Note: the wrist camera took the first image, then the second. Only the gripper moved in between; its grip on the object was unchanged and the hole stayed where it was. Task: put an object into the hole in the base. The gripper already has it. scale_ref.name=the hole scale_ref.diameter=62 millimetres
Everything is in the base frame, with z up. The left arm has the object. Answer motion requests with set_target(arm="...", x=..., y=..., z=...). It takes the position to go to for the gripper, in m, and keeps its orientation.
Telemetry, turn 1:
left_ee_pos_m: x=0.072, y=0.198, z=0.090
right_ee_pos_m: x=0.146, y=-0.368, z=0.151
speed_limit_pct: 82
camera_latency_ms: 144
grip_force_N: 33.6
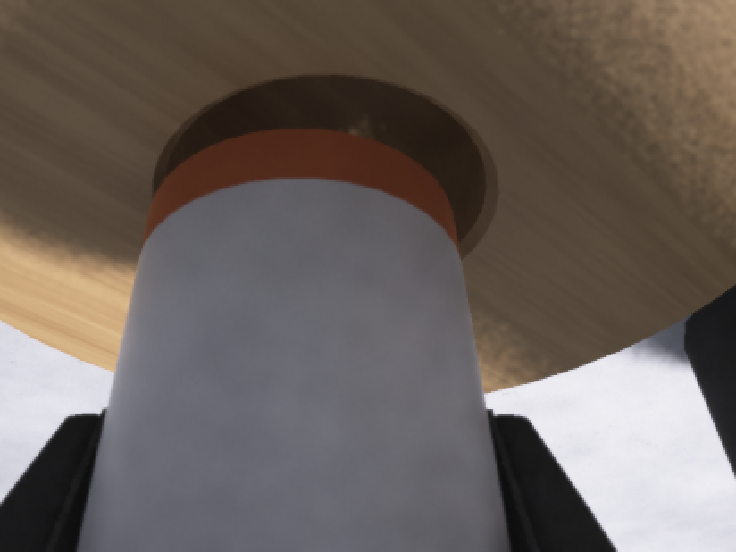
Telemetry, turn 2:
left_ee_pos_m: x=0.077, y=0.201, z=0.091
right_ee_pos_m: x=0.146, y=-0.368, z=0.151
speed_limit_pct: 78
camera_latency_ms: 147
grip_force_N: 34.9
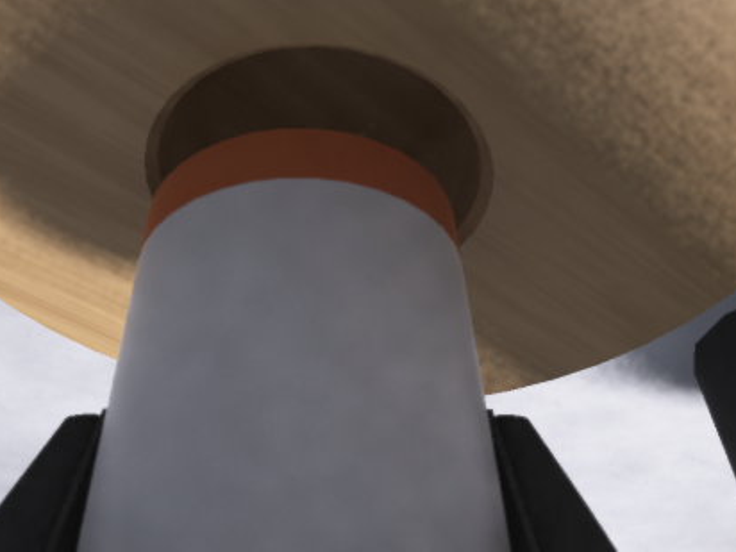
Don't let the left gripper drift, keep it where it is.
set_target(arm="left", x=0.077, y=0.201, z=0.091)
